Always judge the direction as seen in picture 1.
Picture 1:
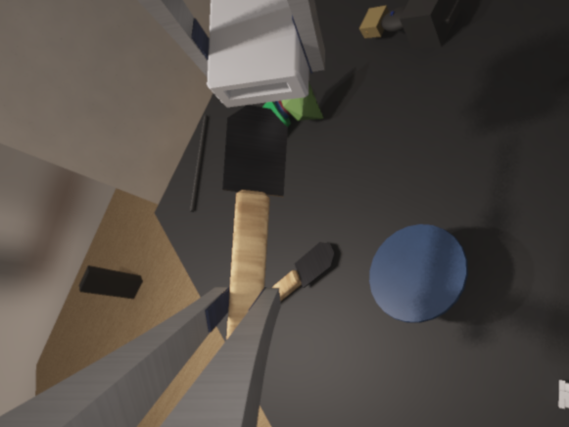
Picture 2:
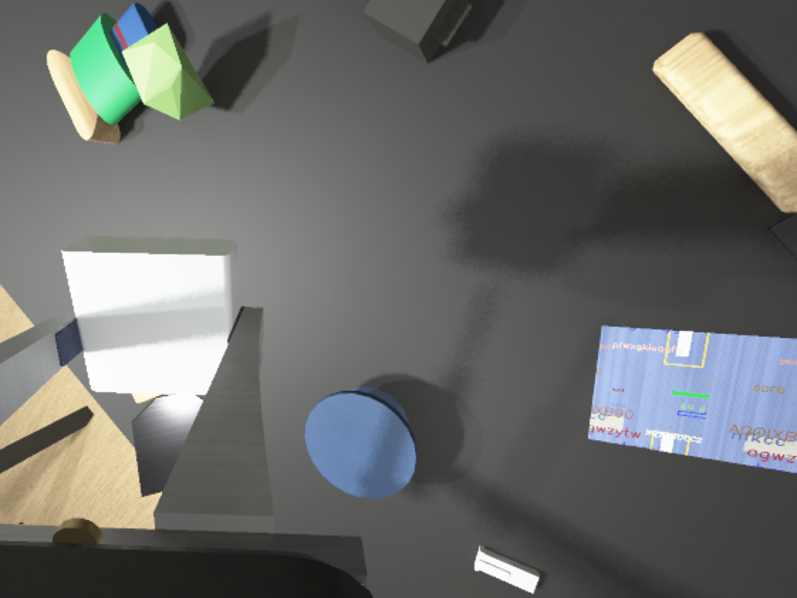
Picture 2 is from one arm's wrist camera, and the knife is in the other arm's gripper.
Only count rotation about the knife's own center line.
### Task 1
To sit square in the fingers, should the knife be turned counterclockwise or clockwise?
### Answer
Counterclockwise
